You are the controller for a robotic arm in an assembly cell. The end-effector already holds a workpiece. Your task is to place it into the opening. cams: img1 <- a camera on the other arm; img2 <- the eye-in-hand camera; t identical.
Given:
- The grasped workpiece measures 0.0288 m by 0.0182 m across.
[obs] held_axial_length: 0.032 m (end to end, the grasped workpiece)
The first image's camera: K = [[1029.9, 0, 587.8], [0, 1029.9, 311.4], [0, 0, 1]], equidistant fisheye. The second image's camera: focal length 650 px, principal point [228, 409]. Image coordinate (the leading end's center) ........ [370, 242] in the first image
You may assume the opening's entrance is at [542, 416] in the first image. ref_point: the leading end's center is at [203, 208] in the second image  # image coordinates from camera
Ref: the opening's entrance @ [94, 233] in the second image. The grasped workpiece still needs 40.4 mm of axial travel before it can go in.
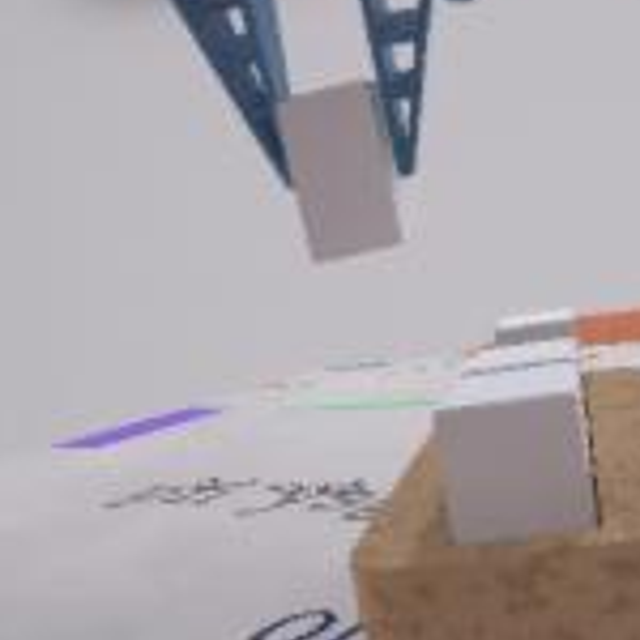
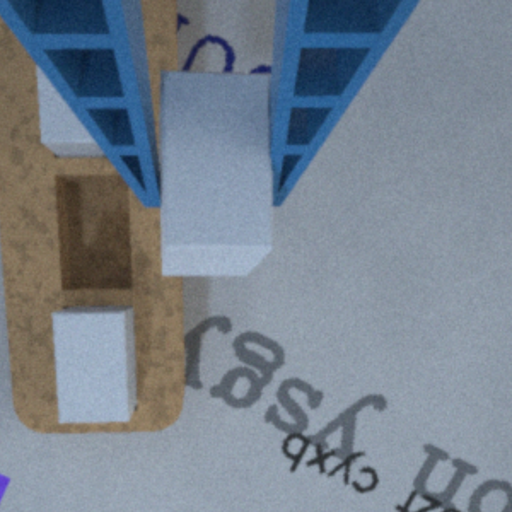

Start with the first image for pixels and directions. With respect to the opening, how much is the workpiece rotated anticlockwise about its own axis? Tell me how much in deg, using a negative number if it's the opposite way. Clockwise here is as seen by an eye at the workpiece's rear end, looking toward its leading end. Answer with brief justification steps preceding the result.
Across its leading end, its midline runs from [330, 251] to [410, 233]
Matched to the opening, that would run from [330, 251] to [410, 233]
So it's rolled about 0°
=> 0
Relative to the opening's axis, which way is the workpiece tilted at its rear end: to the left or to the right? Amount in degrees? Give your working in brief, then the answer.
Leading end at [370, 242]
30 mm back along its center line: [336, 98]
If it were straight, that would be at [350, 97]
The difference has a component of 12.9 px to the left
At about 4.92 px/mm, that's 12.9 / 4.92 = 2.6 mm
Its rear end leans asin(2.6 / 30) = 5° that way, so its leading end points to the right
=> left, 5°
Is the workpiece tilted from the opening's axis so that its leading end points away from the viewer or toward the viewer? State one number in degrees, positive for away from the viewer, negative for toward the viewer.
8
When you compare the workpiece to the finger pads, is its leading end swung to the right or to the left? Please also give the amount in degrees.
right, 6°
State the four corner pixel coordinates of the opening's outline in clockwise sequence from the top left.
[499, 409], [587, 397], [590, 423], [489, 437]
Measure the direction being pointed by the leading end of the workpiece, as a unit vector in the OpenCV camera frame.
[0.20, 0.95, 0.23]
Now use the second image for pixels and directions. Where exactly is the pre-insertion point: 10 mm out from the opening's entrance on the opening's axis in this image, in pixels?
[88, 231]
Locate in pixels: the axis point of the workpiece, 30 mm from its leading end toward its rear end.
[216, 163]
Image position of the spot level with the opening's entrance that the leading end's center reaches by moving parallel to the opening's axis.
[201, 222]
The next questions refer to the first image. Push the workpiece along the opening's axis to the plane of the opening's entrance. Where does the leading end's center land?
[401, 437]
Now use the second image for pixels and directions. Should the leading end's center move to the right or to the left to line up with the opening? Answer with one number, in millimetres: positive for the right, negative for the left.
-29.3
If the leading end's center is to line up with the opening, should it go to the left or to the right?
left
